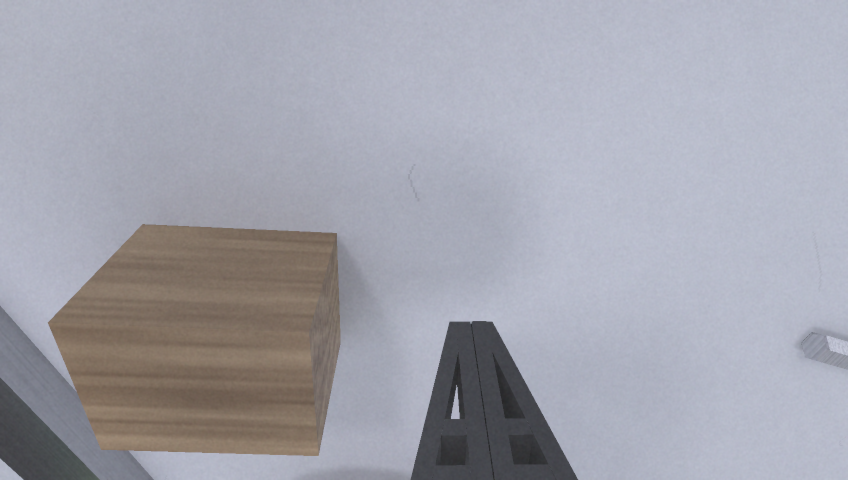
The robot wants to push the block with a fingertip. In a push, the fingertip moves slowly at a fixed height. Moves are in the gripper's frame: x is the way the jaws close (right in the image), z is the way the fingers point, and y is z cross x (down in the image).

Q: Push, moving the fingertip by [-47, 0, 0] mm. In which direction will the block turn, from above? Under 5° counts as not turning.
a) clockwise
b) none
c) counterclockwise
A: c

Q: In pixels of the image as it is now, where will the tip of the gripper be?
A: [243, 338]
